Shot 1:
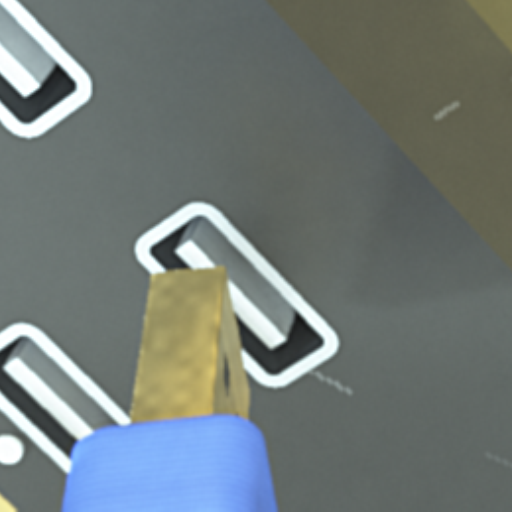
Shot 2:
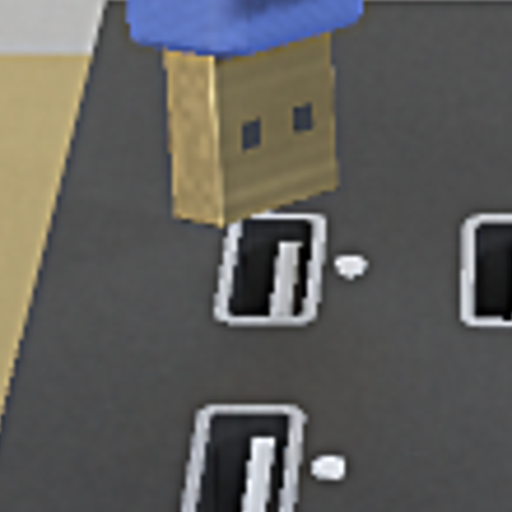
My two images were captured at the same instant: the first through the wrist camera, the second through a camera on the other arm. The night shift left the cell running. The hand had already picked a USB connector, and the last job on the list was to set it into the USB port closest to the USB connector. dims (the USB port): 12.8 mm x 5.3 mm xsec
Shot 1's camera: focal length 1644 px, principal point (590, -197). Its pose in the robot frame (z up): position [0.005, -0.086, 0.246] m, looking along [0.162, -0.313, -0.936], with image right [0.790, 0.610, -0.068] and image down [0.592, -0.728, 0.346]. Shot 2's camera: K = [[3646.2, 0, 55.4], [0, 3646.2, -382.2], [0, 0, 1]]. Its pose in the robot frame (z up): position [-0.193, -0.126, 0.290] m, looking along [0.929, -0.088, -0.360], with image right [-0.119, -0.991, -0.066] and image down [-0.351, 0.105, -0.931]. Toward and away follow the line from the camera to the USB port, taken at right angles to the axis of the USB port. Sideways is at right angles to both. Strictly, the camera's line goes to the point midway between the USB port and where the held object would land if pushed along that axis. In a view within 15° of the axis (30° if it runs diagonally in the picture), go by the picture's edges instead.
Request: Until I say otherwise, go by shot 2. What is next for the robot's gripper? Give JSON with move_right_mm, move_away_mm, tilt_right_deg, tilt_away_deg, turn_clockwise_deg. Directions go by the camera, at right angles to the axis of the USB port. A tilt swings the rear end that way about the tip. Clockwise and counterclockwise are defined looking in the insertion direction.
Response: {"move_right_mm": 0.8, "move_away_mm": 1.5, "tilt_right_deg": 0, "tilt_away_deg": -15, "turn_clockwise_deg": -37}
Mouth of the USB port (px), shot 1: (237, 296)
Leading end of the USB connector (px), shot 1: (202, 333)
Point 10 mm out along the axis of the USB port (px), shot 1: (193, 399)
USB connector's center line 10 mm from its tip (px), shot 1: (187, 470)
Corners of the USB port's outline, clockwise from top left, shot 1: (144, 249), (202, 210), (329, 342), (272, 379)
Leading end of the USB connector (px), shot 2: (257, 204)
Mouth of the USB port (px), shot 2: (271, 267)
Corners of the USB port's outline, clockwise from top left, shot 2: (241, 219), (315, 219), (303, 318), (225, 317)
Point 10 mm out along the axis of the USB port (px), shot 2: (265, 140)
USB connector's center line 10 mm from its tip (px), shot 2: (249, 60)
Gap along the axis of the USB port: 6.0 mm
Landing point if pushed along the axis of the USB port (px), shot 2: (261, 279)
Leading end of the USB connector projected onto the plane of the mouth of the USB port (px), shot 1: (228, 275)
